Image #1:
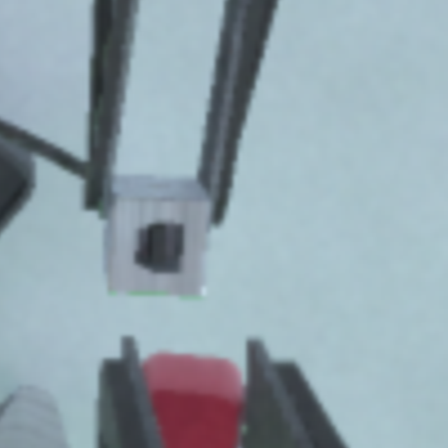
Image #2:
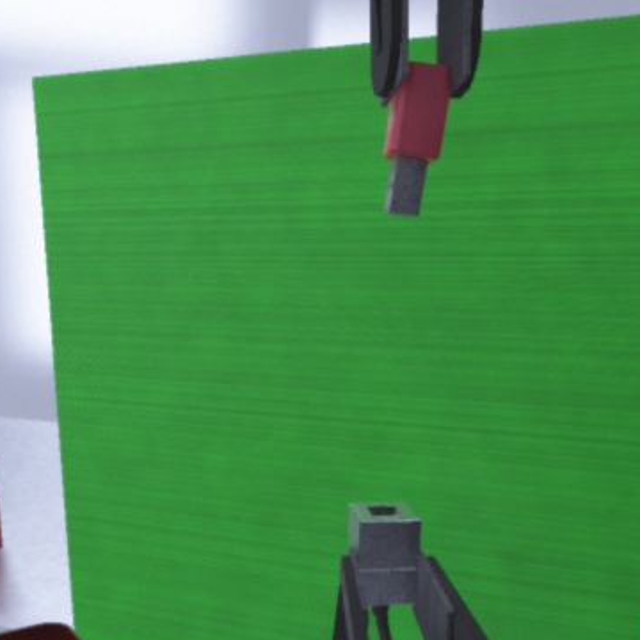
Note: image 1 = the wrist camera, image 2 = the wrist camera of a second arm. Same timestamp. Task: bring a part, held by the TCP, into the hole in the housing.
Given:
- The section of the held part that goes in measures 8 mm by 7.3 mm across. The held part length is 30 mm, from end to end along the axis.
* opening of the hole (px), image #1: (159, 247)
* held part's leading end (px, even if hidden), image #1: (189, 389)
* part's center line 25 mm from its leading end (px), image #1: (186, 435)
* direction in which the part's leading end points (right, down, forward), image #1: [0.15, -0.10, 0.98]
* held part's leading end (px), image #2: (401, 214)
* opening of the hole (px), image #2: (383, 510)
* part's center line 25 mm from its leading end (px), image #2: (420, 95)
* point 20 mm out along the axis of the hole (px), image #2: (386, 436)
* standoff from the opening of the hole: 73 mm
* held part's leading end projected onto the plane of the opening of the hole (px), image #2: (389, 507)
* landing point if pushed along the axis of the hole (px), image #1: (145, 262)
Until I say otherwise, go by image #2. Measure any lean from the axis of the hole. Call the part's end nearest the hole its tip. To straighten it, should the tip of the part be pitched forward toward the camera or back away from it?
The tip should be pitched forward toward the camera.
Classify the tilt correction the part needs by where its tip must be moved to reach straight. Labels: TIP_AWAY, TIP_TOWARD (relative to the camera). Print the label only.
TIP_TOWARD
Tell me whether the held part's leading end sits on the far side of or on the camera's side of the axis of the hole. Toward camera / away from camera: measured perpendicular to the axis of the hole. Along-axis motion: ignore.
far side
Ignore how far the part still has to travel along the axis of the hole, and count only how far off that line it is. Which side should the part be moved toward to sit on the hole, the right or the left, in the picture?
left
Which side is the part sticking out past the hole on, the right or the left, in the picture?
right
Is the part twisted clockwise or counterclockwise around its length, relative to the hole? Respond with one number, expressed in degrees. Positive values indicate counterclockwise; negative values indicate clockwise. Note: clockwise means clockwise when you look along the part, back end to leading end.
-2
